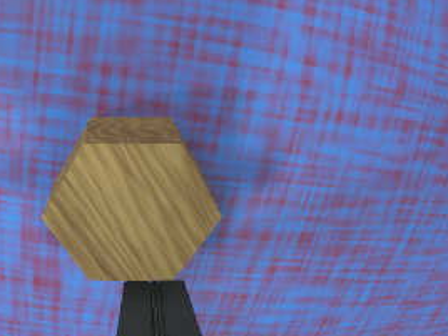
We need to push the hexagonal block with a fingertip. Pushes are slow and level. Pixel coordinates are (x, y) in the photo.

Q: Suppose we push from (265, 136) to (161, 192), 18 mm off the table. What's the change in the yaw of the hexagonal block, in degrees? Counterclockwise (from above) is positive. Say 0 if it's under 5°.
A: 0

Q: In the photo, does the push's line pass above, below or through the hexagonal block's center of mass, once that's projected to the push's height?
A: Through it
